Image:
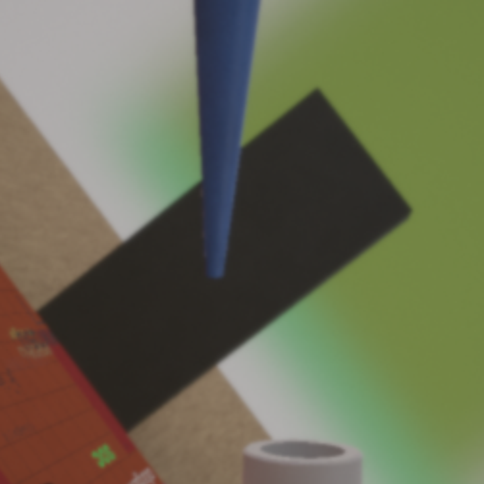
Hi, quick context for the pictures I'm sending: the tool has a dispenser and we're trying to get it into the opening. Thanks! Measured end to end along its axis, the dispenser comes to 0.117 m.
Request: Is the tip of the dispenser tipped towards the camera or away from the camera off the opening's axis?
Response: Away
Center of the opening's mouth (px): (302, 449)
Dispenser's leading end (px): (214, 275)
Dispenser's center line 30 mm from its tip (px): (224, 57)
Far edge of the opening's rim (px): (301, 441)
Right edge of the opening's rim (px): (345, 450)
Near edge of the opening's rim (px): (304, 458)
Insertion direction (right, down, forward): [-0.03, 1.00, 0.07]
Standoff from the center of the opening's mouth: 25.2 mm
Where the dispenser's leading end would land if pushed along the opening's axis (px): (209, 449)
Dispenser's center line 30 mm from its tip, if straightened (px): (218, 61)
